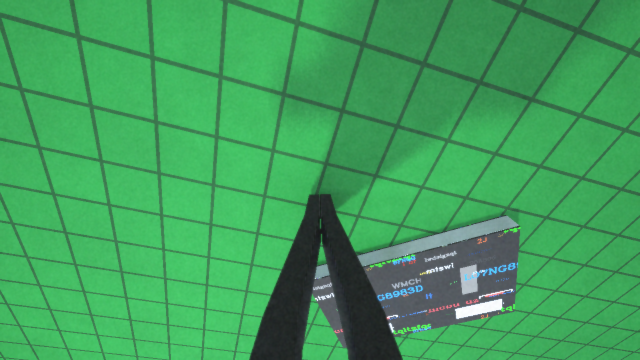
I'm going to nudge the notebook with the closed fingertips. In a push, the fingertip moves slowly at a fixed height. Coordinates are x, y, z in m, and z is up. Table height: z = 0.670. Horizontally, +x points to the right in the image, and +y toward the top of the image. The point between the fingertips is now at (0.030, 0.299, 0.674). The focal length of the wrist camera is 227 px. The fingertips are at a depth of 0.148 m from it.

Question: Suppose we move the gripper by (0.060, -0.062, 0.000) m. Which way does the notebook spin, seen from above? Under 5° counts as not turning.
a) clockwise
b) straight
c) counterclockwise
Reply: b
